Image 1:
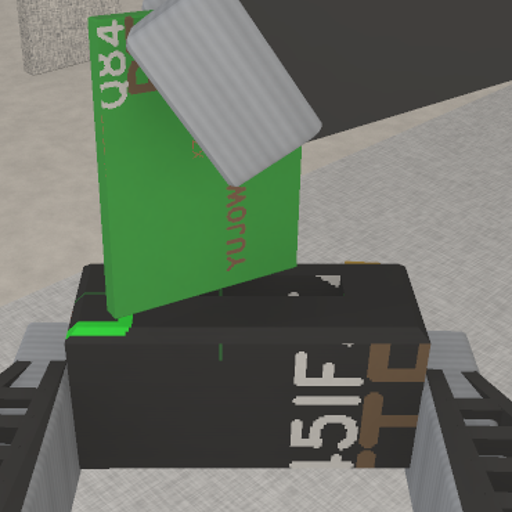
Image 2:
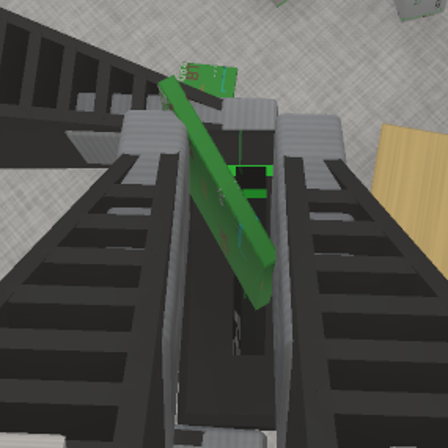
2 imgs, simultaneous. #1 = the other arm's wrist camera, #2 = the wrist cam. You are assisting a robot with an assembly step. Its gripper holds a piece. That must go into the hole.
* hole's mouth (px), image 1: [234, 285]
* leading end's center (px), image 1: [206, 288]
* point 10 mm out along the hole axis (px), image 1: [235, 213]
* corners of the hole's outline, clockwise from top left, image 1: [127, 275], [340, 275], [344, 296], [124, 296]
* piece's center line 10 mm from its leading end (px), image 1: [205, 209]
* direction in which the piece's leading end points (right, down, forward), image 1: [0.00, 0.89, 0.45]
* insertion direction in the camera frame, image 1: [-0.01, 0.85, 0.53]
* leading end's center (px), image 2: [219, 230]
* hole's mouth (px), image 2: [250, 257]
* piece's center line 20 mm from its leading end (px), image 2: [218, 194]
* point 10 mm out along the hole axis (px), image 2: [244, 242]
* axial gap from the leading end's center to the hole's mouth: 2.4 mm
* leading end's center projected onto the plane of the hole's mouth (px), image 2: [220, 233]
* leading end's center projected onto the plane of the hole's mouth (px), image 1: [206, 305]
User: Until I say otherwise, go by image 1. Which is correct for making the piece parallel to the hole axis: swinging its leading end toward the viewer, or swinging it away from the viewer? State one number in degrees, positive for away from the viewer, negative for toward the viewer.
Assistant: 6
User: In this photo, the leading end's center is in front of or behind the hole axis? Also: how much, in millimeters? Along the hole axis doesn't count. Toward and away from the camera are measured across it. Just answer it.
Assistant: in front, 4.2 mm
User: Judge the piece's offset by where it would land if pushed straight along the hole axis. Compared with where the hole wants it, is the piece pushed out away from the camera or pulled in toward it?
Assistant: Pulled in
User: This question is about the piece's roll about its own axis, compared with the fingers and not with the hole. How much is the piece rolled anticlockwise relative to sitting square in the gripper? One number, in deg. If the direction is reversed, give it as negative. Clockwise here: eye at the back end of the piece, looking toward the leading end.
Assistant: 31
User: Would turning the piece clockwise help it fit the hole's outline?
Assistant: Yes.
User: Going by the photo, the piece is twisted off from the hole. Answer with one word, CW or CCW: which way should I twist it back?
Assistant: CW
